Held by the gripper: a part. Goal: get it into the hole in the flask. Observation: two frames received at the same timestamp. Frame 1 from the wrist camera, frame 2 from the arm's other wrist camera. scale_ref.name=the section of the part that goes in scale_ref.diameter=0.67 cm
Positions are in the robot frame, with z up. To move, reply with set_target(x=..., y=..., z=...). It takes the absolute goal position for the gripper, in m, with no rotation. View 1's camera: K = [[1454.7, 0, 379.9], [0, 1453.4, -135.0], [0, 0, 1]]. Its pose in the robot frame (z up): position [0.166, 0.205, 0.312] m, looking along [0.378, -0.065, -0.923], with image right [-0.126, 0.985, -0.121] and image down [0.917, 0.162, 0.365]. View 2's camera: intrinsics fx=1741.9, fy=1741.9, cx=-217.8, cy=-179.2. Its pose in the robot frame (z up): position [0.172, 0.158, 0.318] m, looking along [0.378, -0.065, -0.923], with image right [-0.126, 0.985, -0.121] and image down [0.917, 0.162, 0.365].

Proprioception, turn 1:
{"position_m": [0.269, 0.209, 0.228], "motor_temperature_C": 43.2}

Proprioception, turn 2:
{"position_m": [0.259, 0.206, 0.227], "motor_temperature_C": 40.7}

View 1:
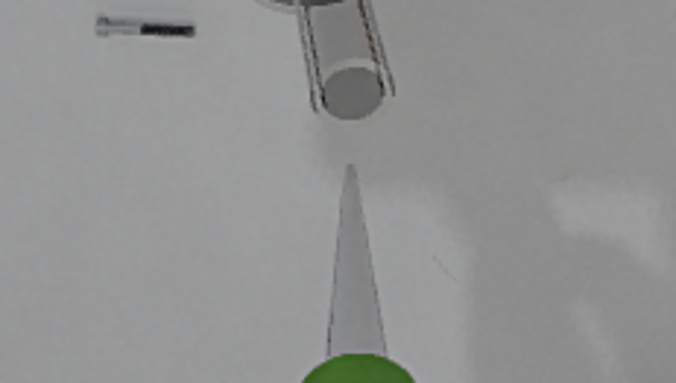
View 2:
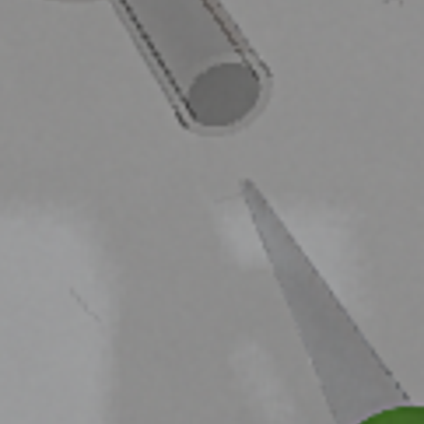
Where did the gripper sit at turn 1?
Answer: [0.269, 0.209, 0.228]
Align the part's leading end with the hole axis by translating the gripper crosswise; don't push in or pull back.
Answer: set_target(x=0.256, y=0.207, z=0.227)
